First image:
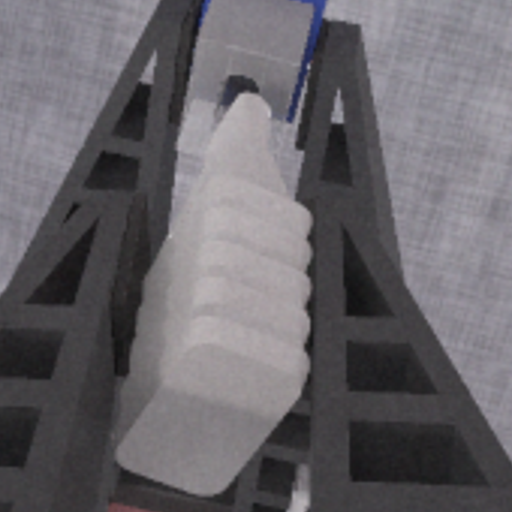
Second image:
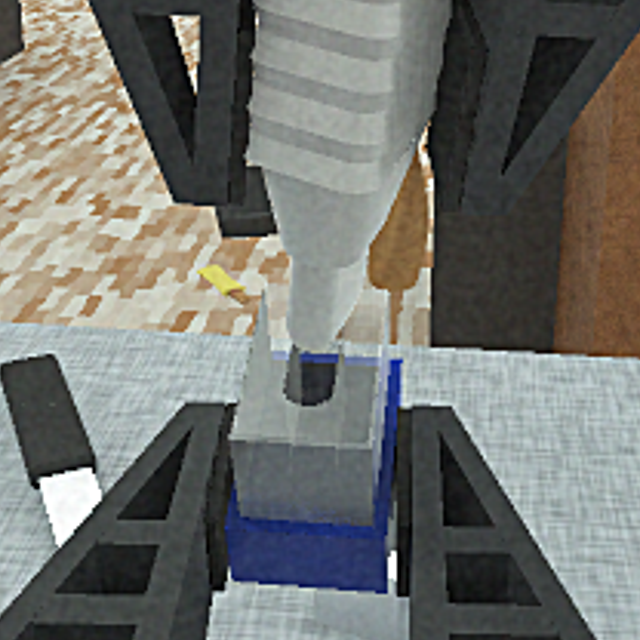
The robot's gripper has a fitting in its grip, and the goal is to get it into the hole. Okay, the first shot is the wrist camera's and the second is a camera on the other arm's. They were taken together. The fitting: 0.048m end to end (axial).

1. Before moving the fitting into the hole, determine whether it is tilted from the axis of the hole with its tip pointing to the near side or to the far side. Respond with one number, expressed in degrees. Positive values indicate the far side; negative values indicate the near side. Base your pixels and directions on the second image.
-5
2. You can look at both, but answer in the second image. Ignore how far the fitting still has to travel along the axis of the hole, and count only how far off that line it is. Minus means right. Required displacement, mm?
1.3 mm
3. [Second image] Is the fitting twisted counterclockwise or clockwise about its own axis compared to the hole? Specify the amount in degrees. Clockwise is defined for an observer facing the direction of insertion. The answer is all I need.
Clockwise, 16°
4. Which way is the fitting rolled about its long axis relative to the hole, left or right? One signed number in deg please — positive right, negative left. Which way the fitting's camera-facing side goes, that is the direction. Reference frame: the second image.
-16
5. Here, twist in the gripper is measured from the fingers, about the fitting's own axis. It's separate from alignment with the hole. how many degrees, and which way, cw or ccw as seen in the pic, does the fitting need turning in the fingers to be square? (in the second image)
27° ccw
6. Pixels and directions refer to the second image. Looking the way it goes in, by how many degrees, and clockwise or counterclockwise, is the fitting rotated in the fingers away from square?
It's rotated 27° clockwise away from square.
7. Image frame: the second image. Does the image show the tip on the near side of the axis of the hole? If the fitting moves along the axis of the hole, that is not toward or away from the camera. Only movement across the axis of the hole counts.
No
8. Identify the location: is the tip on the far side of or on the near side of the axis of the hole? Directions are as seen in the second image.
Far side
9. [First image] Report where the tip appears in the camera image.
[238, 121]
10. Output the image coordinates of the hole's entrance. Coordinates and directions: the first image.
[235, 110]
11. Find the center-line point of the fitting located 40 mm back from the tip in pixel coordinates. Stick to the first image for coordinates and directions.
[213, 357]
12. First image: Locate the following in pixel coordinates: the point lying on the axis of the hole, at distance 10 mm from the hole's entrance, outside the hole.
[219, 160]
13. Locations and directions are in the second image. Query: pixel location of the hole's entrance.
[314, 357]
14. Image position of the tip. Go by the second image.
[323, 321]
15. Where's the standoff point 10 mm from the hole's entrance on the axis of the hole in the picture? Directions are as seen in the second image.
[309, 291]
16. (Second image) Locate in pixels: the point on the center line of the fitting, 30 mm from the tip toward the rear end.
[353, 78]
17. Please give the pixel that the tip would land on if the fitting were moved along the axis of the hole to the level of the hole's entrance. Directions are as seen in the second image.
[325, 345]
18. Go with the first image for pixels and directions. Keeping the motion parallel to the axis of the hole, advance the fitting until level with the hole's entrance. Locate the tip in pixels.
[244, 103]
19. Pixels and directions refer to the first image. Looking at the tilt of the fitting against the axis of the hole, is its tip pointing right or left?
Left
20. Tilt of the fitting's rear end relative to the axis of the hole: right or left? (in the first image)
Right
